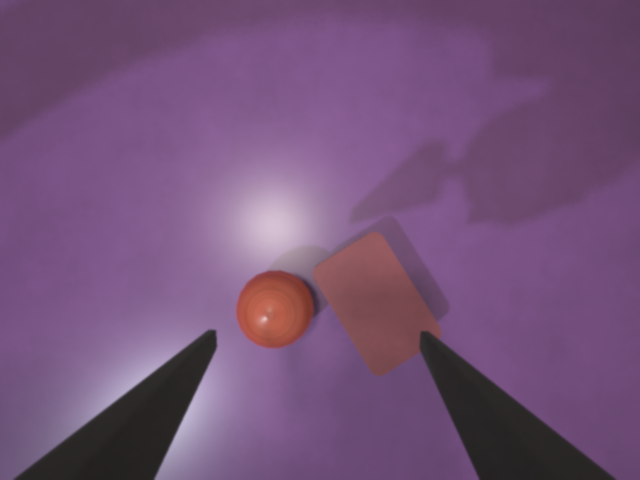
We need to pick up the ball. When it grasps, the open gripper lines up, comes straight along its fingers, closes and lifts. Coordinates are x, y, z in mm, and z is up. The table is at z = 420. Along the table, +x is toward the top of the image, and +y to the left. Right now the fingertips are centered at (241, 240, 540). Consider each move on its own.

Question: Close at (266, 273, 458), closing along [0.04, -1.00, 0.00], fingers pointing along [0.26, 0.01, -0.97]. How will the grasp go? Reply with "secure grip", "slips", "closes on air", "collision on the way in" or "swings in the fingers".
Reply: slips

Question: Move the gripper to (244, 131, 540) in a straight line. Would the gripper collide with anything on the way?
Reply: No.

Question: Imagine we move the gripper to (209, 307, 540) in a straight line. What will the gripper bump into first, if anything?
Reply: Nothing

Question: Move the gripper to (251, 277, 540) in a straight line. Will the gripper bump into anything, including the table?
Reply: No.

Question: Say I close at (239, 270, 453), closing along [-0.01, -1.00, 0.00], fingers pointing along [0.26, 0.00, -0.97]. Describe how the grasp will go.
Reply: It's held firmly, and lifts cleanly.

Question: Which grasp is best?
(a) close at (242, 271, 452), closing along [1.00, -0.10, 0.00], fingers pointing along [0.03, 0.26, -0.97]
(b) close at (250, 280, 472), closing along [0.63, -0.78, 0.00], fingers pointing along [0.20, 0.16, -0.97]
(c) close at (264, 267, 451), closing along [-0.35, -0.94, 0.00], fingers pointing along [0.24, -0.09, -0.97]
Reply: (a)

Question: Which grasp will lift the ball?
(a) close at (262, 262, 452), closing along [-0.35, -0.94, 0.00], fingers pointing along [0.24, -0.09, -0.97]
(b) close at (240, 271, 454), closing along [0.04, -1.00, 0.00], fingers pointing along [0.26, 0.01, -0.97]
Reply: (b)
